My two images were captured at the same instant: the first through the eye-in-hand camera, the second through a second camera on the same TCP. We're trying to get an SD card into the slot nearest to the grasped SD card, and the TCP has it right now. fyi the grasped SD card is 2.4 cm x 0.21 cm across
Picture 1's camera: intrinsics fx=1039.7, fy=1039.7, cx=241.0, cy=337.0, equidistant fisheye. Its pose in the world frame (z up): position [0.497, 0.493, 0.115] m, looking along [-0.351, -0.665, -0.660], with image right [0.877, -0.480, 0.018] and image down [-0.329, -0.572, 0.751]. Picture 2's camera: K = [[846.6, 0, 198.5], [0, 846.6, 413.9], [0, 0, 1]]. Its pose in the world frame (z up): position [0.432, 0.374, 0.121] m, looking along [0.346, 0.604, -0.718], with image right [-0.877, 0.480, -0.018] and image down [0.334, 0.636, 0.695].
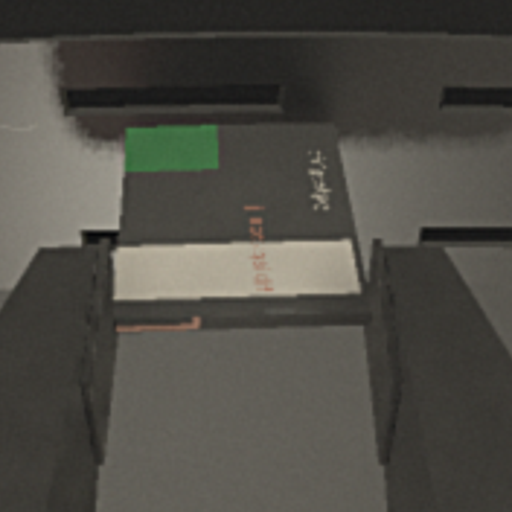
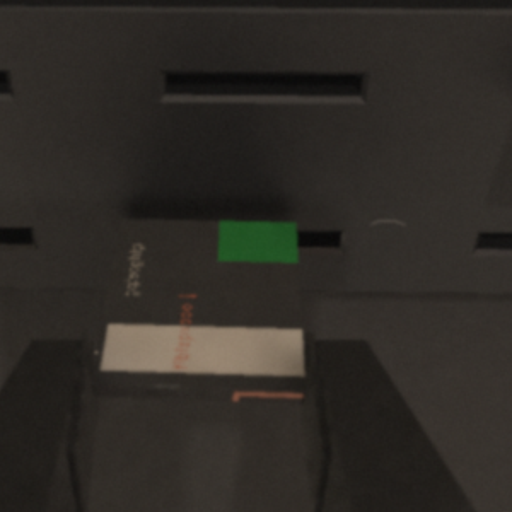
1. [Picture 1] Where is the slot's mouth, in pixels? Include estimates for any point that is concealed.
(172, 99)
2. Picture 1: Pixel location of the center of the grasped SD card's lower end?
(230, 131)
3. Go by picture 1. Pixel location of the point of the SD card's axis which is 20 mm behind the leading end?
(237, 240)
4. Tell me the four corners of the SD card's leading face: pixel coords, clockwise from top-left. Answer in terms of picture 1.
(126, 127), (333, 122), (333, 136), (128, 142)
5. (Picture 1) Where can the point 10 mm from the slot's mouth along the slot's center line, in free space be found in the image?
(169, 153)
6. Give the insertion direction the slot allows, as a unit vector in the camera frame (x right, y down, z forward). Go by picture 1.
[-0.02, -0.75, 0.66]
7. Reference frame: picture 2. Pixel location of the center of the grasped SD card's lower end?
(208, 226)
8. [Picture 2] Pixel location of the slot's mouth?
(255, 241)
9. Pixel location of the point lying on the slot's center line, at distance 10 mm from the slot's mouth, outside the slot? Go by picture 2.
(257, 282)
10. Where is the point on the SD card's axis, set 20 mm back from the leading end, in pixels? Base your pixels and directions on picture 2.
(202, 323)
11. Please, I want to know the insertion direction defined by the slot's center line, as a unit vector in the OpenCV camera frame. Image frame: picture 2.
[0.02, -0.70, 0.72]
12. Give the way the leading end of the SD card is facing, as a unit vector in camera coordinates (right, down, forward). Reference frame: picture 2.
[0.04, -0.74, 0.67]
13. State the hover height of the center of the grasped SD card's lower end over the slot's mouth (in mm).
2
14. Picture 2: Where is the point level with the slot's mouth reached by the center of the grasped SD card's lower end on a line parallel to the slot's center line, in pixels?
(208, 219)
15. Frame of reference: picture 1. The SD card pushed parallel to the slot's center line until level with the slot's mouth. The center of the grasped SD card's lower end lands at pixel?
(230, 122)
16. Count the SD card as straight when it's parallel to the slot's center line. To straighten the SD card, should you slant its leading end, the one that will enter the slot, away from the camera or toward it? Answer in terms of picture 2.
away
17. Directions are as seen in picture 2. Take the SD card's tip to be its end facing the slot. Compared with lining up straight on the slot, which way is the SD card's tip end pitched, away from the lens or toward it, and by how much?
Toward the lens, 4°
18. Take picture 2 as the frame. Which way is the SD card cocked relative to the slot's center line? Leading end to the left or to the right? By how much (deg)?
2 degrees right
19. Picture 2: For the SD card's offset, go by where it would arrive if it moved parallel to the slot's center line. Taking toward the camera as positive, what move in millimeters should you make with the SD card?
-4 mm
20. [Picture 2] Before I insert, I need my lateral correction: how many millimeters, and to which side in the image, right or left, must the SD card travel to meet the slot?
7 mm, right
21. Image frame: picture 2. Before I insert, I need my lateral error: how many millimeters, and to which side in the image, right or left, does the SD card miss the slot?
7 mm, left
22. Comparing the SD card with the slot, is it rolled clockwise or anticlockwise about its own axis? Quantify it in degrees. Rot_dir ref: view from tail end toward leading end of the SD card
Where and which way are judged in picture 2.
0 degrees
